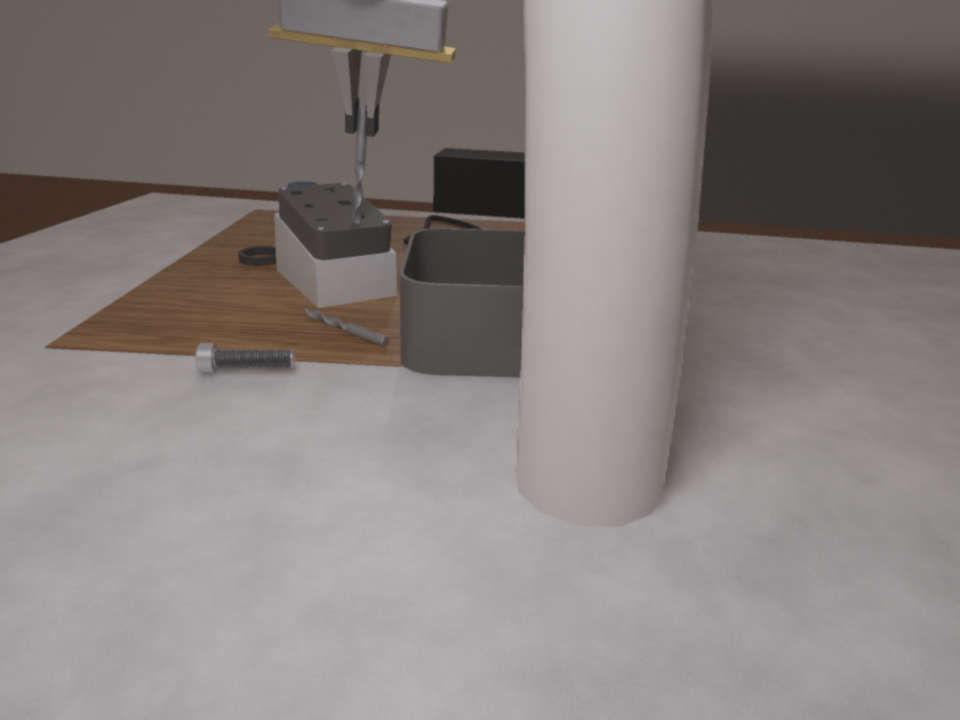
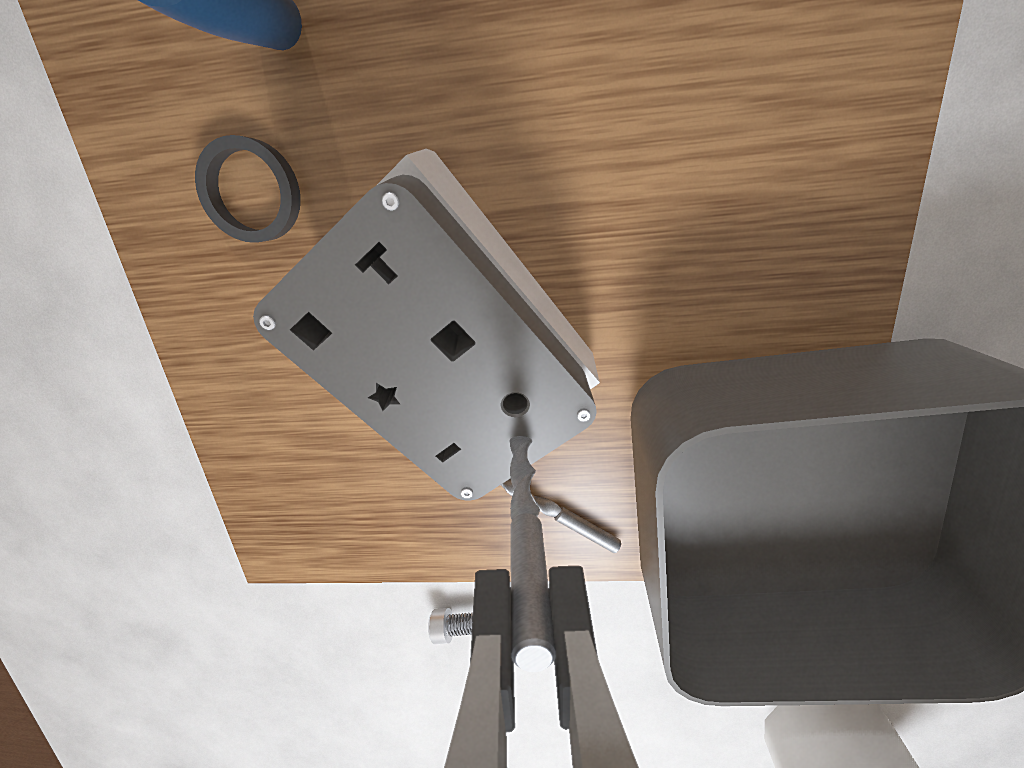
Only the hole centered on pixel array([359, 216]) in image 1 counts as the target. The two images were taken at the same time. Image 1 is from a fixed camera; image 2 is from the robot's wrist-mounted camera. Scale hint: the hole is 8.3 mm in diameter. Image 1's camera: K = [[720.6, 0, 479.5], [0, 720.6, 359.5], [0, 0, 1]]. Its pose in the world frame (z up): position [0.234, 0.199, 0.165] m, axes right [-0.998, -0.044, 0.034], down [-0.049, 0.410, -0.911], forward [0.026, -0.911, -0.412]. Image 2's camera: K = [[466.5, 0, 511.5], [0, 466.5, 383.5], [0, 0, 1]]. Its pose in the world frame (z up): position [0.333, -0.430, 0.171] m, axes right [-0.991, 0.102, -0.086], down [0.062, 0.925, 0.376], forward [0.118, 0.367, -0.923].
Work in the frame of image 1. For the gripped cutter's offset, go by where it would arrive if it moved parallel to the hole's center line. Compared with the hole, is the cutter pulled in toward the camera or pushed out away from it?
Pulled in

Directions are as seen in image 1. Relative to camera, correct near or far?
Far

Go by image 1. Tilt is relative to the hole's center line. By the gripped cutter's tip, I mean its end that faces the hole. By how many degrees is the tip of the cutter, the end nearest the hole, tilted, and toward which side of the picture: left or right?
2° to the left

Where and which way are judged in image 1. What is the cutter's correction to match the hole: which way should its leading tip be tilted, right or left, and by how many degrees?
Right, 2 degrees

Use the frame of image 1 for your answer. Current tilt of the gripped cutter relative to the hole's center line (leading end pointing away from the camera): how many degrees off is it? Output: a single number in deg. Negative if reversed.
-9

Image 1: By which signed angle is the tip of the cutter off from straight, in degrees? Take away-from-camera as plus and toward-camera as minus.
-9°
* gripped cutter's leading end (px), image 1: x=356, y=222
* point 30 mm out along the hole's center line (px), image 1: x=360, y=179
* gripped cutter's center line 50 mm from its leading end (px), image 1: x=360, y=156
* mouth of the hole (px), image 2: x=515, y=404
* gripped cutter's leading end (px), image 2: x=521, y=440
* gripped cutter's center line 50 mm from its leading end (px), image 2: x=526, y=533
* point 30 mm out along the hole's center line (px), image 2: x=517, y=461
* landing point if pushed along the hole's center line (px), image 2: x=521, y=439
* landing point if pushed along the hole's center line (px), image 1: x=356, y=223

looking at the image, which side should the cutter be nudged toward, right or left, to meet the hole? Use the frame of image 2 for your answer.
left

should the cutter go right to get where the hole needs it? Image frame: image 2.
no
